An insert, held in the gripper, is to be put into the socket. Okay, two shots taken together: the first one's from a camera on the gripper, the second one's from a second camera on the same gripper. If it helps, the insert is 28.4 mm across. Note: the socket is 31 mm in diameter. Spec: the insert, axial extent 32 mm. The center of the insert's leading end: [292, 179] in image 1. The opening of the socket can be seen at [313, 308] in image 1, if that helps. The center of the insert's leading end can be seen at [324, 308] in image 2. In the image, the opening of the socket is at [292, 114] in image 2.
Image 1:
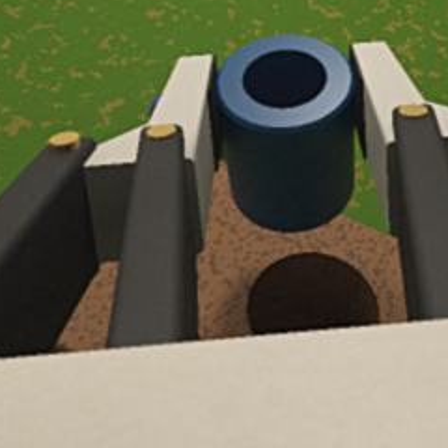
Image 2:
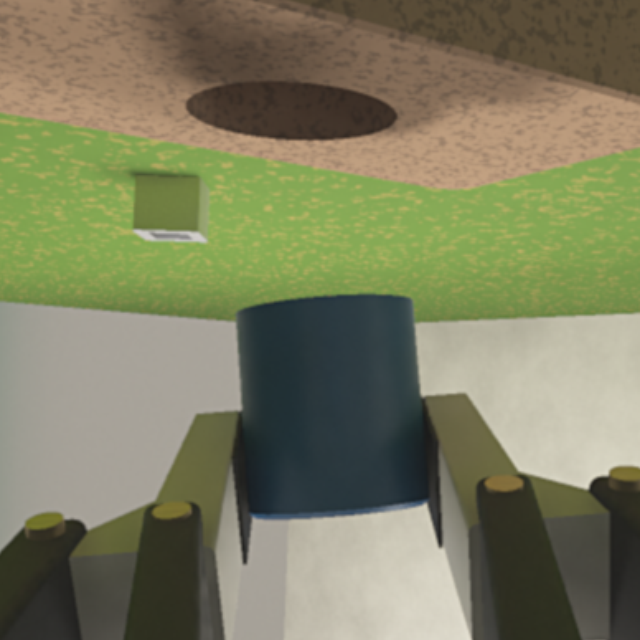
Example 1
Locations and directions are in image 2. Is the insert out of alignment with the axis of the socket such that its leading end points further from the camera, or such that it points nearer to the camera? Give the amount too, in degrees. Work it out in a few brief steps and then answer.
If it were straight, the insert would be seen about 85° from end-on
It's seen about 82° from end-on
Its back end leans 85 - 82 = 3° nearer to the camera, so its leading end points further from the camera
=> 3° further
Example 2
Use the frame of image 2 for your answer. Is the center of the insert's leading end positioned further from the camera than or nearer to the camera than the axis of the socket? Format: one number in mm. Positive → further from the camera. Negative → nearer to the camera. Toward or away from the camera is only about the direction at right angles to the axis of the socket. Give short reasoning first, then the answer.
Image 2: leading end at [324, 308], socket at [292, 114]
Image 1: leading end at [292, 179], socket at [313, 308]
Let g be the gap along the axis, d the offset away from image 2's camera, and s the offset to the right in image 2
s ≈ 6.1 mm
In image 2 it looks 30.0 mm out along the axis: 0.96 g + 0.27 d - 0.01 s = 30.0
In image 1 it looks 26.1 mm out along the axis: 0.55 g + 0.82 d - 0.14 s = 26.1
Solving: g = 27.2 mm, d = 14.6 mm
=> 14.6
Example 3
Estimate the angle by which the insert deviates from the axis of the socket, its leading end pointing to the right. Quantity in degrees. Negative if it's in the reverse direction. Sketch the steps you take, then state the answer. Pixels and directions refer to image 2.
Leading end at [324, 308]
30 mm back along its center line: [338, 498]
If it were straight, that would be at [317, 498]
The difference has a component of 21.0 px to the right
At about 6.36 px/mm, that's 21.0 / 6.36 = 3.3 mm
Its back end leans asin(3.3 / 30) = 6° that way, so its leading end points to the left
=> -6
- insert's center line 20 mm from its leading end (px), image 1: [287, 118]
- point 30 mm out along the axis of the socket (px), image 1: [324, 223]
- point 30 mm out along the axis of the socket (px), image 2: [284, 318]
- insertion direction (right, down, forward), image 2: [0.03, -1.00, 0.07]
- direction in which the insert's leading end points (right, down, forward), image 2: [-0.08, -0.99, 0.11]
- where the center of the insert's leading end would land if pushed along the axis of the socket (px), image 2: [330, 140]
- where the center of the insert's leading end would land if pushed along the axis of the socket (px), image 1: [285, 255]
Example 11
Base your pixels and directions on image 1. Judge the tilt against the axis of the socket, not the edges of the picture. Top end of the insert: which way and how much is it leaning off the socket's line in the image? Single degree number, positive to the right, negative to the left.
-6°
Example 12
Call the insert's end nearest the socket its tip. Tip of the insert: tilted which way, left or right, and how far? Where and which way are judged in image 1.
6° to the right
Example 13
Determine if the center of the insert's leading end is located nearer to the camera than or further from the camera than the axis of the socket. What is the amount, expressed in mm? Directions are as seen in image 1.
13.6 mm further
